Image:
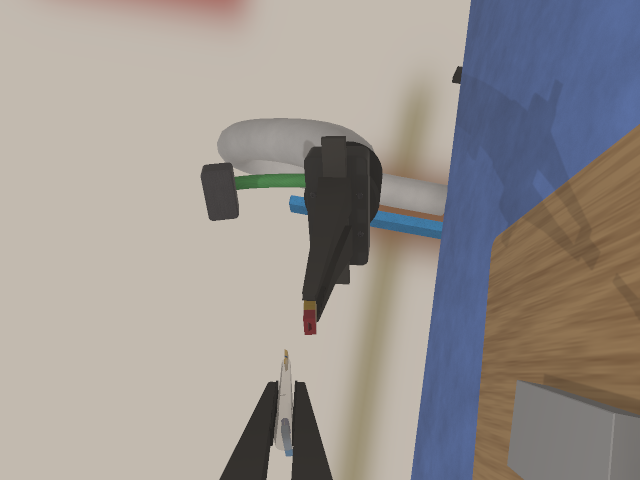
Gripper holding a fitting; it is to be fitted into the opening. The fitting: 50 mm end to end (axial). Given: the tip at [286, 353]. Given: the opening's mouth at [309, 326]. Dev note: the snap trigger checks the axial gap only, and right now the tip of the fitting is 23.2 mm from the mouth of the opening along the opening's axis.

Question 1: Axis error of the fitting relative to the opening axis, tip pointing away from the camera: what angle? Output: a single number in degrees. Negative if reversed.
0
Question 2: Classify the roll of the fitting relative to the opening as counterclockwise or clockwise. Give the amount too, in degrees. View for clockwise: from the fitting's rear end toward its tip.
Unclear from this view: probably between 16° clockwise and 14° counterclockwise. I'd look again from closer, or from another side.
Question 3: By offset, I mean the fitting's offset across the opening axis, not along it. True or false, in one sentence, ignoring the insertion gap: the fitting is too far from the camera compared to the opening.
False, it is not too far from the camera.
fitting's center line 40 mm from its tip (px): [284, 420]
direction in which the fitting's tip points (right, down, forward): [-0.05, -0.48, 0.88]
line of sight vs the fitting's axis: 43°
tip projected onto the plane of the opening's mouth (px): [289, 322]
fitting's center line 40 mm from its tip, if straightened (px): [281, 420]
